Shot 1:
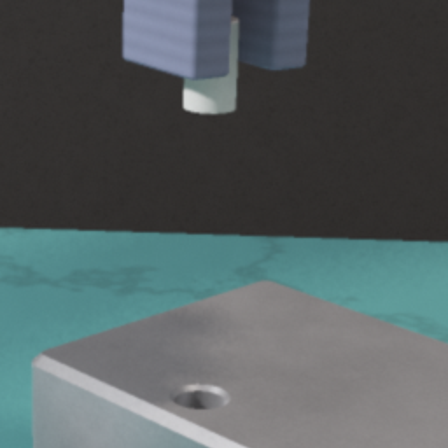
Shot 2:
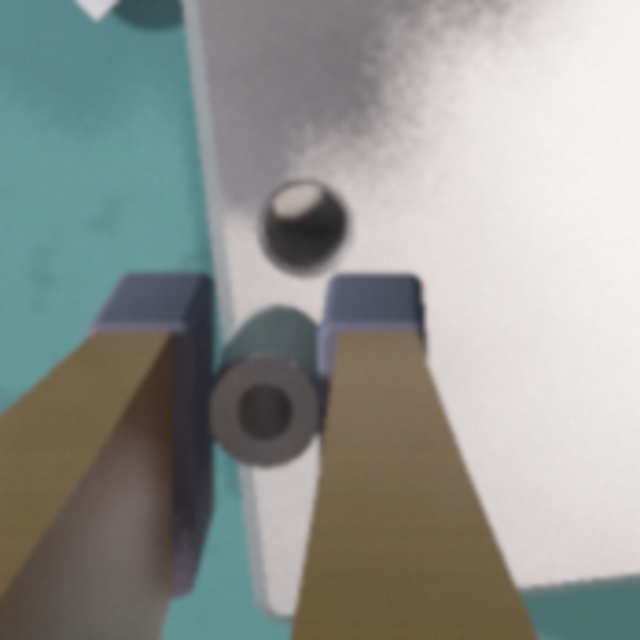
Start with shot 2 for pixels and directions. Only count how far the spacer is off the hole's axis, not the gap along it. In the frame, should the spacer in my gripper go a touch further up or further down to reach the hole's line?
down
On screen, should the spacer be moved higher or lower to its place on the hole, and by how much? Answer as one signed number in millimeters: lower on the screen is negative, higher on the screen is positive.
-1 mm
